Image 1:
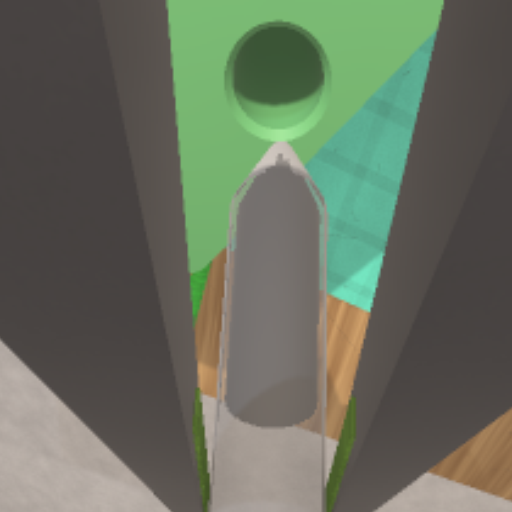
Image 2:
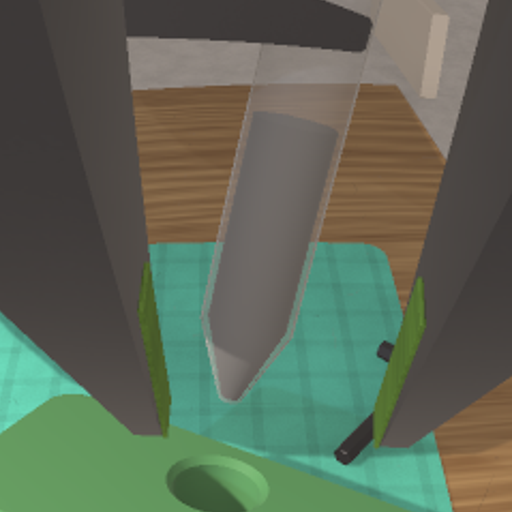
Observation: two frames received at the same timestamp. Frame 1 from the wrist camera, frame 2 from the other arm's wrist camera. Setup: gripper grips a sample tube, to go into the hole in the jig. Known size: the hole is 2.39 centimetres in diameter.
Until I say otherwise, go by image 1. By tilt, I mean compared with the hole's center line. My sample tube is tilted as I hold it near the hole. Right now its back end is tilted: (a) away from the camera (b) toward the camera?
a
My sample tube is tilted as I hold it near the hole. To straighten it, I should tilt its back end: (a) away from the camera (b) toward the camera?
b
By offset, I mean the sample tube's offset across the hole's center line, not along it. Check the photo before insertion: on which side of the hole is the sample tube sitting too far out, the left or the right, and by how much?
The right, 1.5 mm
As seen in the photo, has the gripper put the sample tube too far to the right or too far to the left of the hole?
It has put it too far to the right.
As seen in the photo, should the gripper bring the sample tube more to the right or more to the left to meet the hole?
It should bring it more to the left.
